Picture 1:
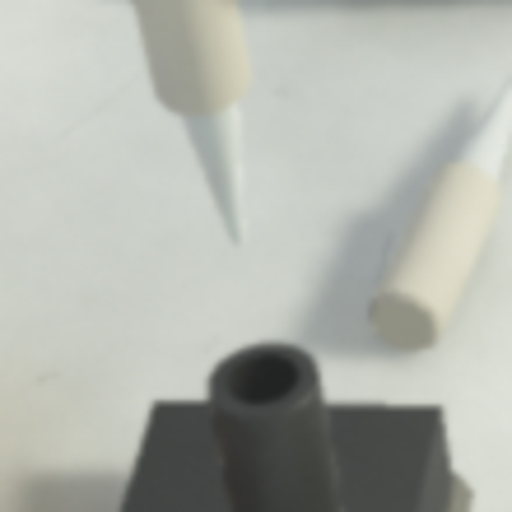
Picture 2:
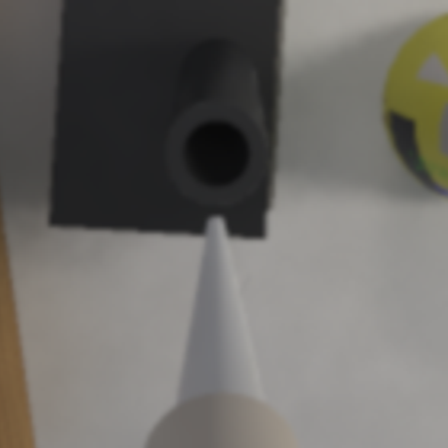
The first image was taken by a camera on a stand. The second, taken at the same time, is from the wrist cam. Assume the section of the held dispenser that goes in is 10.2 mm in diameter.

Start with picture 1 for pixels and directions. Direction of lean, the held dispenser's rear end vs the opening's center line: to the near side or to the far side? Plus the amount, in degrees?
near side, 10°
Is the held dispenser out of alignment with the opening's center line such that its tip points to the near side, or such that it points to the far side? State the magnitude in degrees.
far side, 10°
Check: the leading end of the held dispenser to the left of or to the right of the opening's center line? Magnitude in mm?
0.0 mm
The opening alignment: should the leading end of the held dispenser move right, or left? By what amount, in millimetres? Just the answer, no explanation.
0.0 mm
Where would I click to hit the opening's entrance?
[262, 379]
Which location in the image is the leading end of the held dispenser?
[237, 239]
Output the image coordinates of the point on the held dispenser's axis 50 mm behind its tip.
[189, 25]
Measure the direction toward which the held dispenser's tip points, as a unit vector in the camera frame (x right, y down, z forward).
[0.05, 0.72, 0.69]
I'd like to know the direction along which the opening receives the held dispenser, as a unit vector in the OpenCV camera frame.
[0.07, 0.83, 0.56]
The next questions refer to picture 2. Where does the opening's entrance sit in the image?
[216, 153]
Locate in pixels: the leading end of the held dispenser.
[215, 223]
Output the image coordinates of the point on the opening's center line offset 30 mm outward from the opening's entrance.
[215, 226]
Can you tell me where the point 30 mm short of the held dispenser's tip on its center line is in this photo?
[219, 395]
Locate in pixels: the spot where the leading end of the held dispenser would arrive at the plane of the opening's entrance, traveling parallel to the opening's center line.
[216, 153]
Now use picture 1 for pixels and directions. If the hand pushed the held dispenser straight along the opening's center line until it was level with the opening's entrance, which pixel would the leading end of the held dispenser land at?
[262, 379]
